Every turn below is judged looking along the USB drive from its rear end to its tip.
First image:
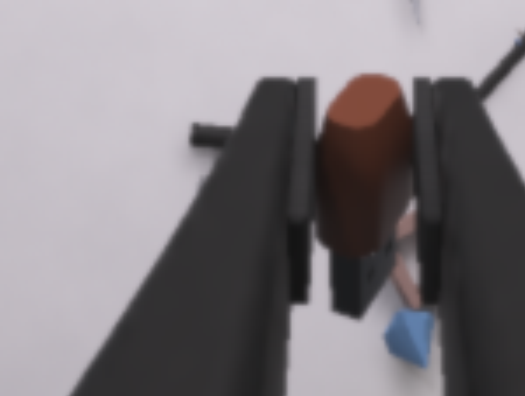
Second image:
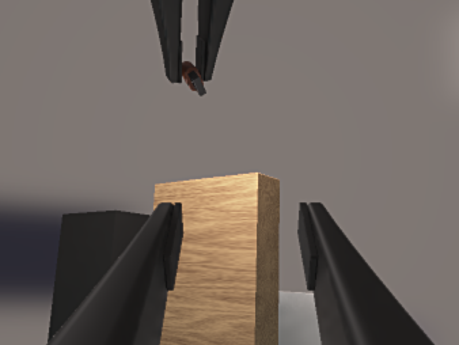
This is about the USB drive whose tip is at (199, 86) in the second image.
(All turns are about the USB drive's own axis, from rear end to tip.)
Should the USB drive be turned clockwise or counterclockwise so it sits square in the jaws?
Counterclockwise

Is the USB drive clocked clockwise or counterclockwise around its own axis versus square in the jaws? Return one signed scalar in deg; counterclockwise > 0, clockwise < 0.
-25.5
